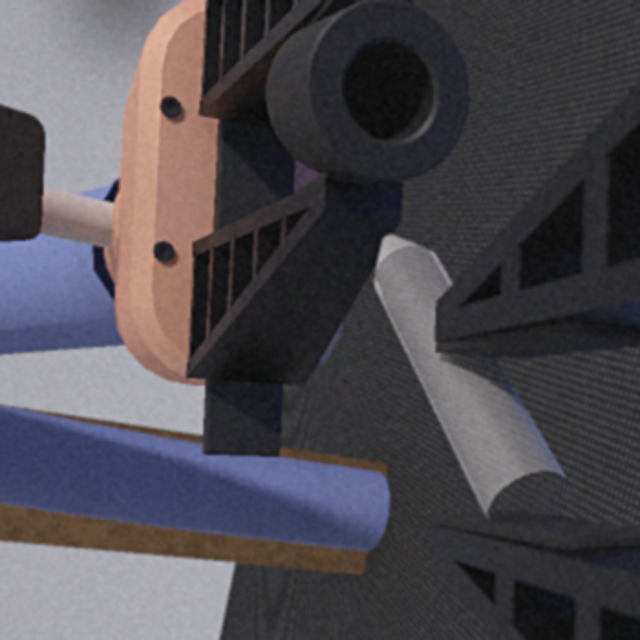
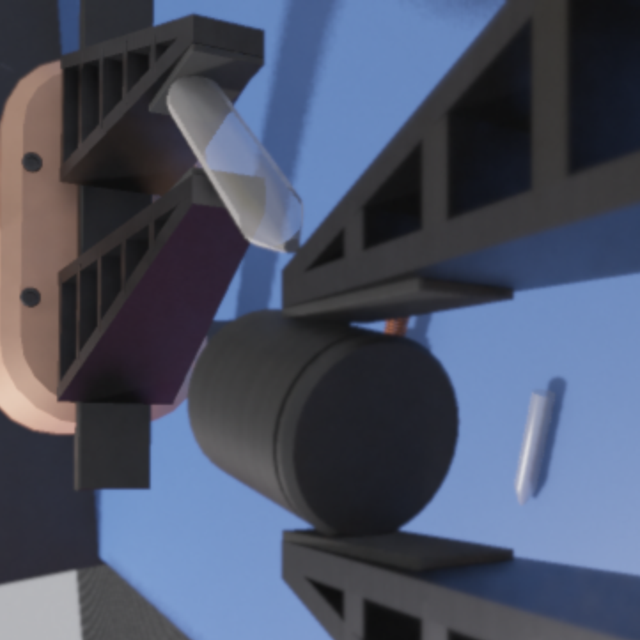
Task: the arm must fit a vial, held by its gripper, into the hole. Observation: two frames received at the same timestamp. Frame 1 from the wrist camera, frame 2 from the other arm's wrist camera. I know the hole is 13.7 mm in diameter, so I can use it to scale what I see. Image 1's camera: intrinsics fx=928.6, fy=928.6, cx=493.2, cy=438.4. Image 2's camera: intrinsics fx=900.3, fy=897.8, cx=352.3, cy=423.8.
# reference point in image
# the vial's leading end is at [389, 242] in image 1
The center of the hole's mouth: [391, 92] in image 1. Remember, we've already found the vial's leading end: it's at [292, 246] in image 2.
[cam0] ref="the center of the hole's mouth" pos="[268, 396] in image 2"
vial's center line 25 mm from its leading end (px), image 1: [443, 342]
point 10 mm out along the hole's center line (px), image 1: [415, 87]
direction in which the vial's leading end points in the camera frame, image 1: [-0.36, -0.67, 0.65]
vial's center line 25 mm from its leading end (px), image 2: [241, 169]
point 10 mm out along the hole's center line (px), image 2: [238, 384]
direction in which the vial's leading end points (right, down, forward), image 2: [0.37, 0.63, -0.69]
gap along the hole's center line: 1.5 mm
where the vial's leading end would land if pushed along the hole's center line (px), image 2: [297, 246]
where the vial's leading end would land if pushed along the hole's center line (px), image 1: [386, 241]
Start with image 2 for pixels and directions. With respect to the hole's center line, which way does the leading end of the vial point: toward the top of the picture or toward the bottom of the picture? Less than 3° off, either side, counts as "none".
down
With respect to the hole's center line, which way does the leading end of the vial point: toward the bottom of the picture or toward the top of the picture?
down
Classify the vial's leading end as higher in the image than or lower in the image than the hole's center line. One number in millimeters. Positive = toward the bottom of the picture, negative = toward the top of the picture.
-21.4
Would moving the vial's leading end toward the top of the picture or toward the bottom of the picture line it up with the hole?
down
